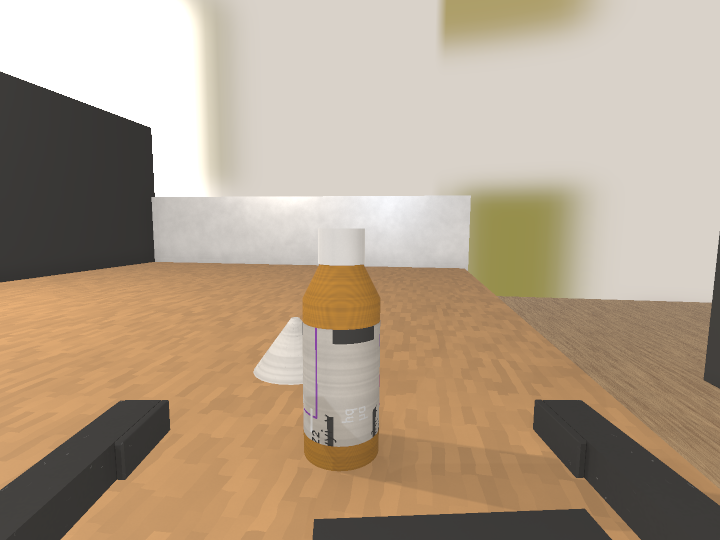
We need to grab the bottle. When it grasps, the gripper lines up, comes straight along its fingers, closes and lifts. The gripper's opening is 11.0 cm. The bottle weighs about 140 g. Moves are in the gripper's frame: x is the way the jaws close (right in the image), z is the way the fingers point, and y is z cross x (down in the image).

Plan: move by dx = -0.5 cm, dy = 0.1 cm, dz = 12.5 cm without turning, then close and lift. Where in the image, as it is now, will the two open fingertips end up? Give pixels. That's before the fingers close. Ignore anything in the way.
(256, 318) and (433, 319)

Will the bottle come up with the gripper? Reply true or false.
true

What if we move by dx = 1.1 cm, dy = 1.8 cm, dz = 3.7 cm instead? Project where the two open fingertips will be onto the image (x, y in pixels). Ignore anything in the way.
(242, 413) and (514, 413)

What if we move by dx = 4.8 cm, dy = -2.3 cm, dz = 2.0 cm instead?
(334, 322) and (647, 323)

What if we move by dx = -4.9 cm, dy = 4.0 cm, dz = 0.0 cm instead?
(18, 536) and (372, 534)

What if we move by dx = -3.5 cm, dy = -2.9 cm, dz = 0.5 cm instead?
(56, 316) and (417, 317)

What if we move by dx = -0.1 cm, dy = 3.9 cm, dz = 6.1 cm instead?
(234, 430) and (467, 429)

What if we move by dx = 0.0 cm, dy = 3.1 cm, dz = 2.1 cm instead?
(201, 469) and (502, 468)

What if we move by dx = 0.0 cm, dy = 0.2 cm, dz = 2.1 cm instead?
(198, 391) and (505, 391)
